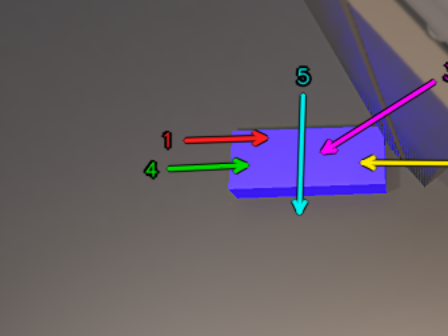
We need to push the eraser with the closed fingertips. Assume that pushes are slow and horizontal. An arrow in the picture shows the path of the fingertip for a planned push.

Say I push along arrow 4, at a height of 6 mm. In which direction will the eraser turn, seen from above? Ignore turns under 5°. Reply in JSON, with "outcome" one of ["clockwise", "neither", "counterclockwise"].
{"outcome": "neither"}
